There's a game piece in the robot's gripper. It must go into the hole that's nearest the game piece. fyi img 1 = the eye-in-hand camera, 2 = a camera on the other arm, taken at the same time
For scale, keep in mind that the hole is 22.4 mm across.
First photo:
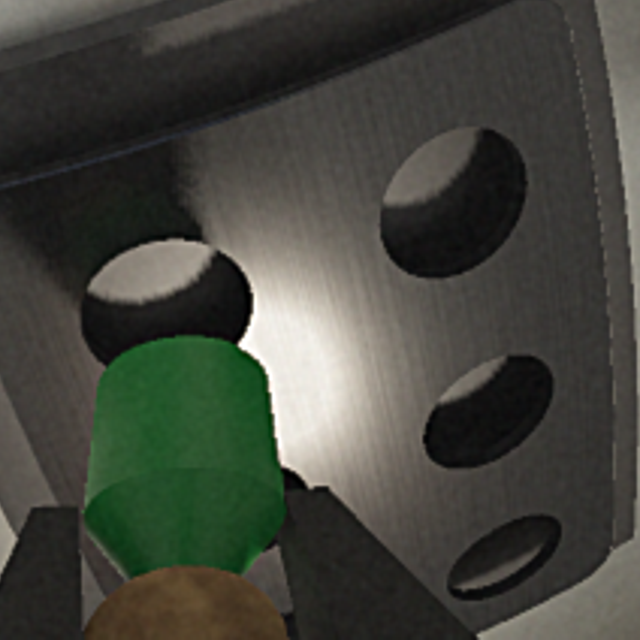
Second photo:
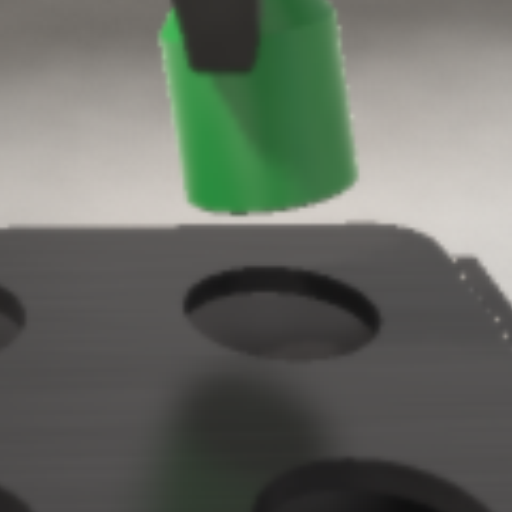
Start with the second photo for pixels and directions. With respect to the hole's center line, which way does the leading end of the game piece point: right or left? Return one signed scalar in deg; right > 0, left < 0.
12
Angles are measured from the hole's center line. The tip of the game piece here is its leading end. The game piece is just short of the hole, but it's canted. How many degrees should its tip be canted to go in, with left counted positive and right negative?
+12°
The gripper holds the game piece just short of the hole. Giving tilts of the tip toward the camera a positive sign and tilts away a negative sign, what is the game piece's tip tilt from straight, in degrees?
+7°
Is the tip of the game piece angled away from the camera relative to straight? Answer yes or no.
no
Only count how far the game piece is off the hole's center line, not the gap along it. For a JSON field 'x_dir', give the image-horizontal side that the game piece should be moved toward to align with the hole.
right
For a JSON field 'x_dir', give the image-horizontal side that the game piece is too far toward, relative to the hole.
left
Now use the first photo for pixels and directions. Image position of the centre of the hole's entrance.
[167, 315]
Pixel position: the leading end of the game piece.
[183, 390]
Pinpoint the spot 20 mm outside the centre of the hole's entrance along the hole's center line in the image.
[189, 401]
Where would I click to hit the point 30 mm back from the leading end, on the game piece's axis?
[184, 612]
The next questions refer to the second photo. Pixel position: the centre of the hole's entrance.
[281, 310]
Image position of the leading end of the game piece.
[272, 188]
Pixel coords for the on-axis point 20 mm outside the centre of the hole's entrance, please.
[293, 148]
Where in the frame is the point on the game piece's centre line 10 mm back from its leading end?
[259, 102]
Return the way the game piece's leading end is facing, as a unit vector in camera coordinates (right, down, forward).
[0.16, 0.98, 0.14]
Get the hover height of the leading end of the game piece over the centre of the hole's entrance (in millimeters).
14.9 mm
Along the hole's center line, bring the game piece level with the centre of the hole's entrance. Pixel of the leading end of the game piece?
[264, 308]
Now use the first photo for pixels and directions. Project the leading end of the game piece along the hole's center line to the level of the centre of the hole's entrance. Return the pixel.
[167, 327]
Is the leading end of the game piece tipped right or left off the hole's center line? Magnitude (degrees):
right, 9°
